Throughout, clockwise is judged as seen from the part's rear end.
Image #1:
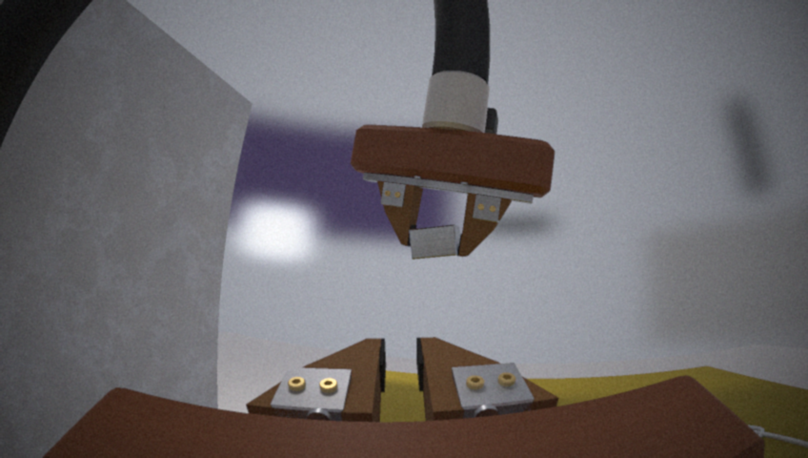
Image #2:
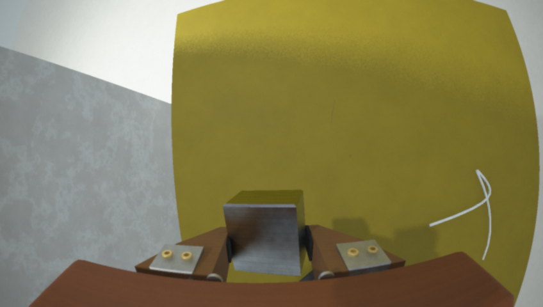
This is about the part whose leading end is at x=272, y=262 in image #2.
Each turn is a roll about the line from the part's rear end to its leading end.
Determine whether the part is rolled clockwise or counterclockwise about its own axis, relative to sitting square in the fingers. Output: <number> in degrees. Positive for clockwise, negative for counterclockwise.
16
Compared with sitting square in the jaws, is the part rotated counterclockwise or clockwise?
Clockwise
